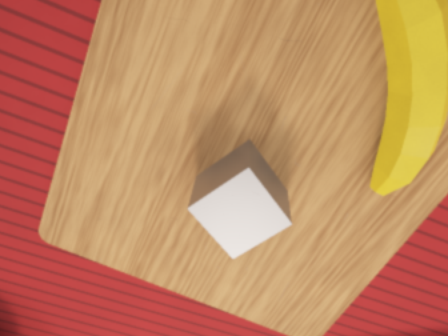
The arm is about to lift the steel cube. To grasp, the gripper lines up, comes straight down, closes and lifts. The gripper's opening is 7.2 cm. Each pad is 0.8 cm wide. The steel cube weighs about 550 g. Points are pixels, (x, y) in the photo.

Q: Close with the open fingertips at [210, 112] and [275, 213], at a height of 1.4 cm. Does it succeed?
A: Yes.
